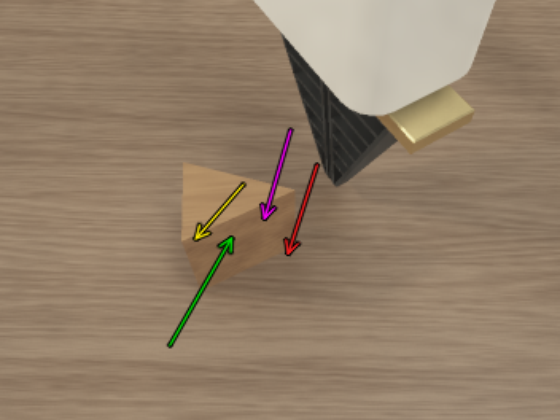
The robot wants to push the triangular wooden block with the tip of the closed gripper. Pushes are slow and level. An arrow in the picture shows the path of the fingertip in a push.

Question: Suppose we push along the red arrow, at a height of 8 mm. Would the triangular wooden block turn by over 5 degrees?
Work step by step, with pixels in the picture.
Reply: The push goes from (317, 164) to (288, 253).
In the picture, it goes mostly down.
The center of mass is at (227, 226). Projected to the push's height, it's at (230, 242).
The push's line passes right of the center of mass.
Pushing down, right of the center of mass, turns it clockwise.
Answer: Yes.
